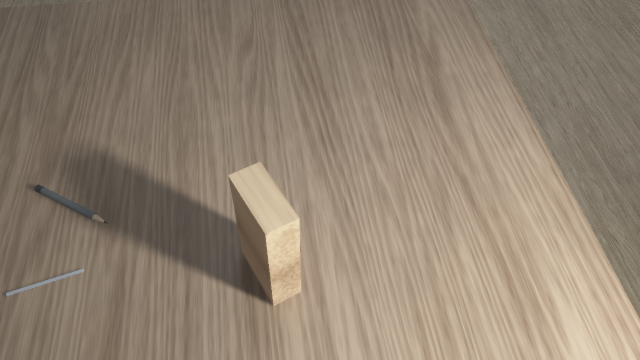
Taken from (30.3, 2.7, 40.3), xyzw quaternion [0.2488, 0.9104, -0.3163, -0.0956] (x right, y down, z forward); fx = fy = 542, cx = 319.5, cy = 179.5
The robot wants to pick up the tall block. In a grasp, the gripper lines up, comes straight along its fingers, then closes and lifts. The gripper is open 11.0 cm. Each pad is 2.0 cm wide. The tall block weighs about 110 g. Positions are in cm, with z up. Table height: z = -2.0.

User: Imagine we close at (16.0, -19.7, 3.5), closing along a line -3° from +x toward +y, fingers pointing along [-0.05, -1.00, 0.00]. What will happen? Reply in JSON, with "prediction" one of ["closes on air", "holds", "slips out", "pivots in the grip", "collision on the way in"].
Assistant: {"prediction": "collision on the way in"}
